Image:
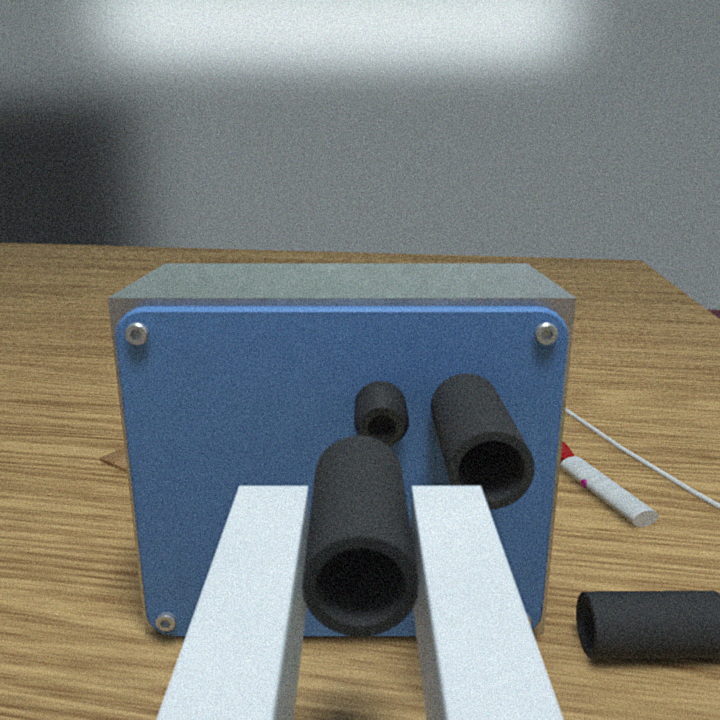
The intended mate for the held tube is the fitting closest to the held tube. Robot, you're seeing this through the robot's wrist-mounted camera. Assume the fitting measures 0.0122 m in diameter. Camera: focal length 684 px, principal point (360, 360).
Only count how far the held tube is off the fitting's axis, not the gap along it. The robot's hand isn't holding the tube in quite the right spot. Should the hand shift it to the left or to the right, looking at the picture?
It should shift it to the right.
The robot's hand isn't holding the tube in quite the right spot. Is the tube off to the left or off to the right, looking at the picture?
It's off to the left.
